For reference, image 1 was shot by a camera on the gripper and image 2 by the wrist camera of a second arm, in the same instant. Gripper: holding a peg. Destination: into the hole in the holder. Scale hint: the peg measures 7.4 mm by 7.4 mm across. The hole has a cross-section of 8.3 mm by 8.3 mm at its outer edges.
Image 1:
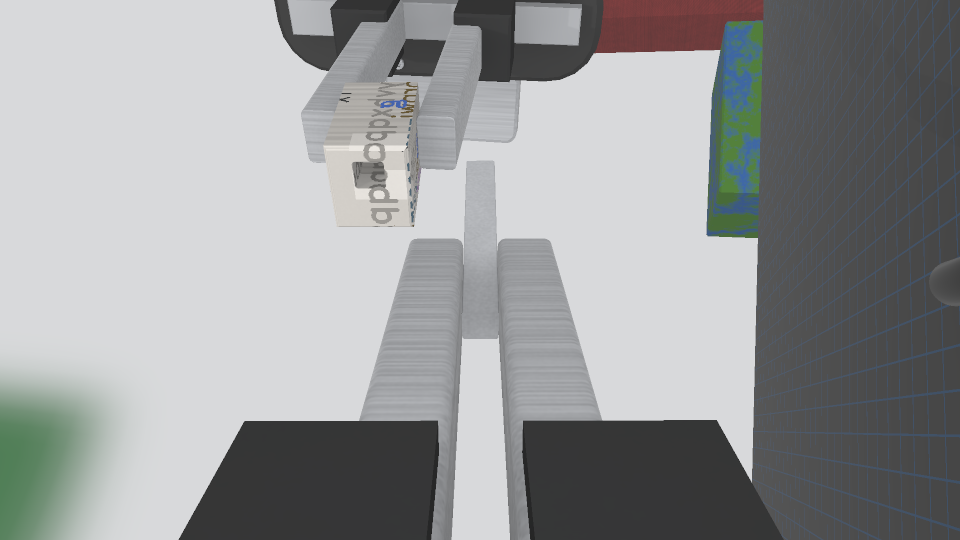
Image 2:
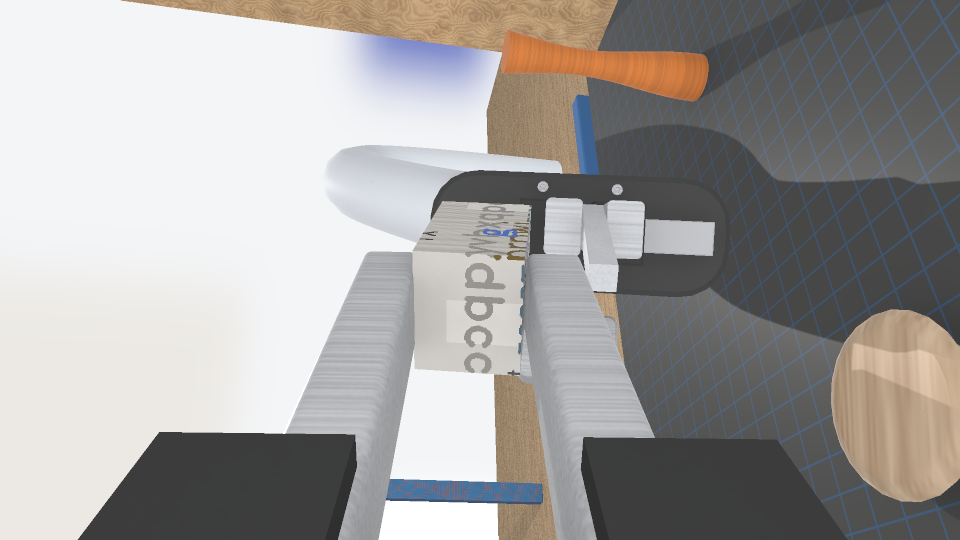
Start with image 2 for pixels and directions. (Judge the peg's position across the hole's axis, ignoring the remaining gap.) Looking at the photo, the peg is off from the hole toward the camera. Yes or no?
No
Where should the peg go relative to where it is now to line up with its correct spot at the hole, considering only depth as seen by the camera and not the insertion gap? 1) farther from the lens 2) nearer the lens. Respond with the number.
2
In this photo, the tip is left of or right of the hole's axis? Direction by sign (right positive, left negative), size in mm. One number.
29.7
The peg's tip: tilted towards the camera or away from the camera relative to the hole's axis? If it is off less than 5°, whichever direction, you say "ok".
ok
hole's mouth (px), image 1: [369, 175]
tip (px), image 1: [480, 172]
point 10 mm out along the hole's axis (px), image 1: [364, 196]
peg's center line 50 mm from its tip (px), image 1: [480, 300]
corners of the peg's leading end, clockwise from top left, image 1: [466, 160], [494, 160], [494, 184], [466, 184]
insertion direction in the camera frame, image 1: [0.00, -0.64, 0.77]
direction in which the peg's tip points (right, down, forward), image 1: [0.00, -0.64, 0.77]
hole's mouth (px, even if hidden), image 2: [486, 268]
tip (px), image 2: [602, 278]
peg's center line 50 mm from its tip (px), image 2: [592, 221]
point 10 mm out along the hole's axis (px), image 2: [489, 255]
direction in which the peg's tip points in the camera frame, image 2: [-0.10, 0.35, -0.93]
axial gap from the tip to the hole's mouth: 0.4 mm
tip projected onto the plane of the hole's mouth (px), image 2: [602, 278]
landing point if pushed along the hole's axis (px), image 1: [480, 172]
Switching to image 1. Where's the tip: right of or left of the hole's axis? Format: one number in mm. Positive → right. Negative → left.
29.2
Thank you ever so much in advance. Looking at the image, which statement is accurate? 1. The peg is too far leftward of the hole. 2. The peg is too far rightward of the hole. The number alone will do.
2
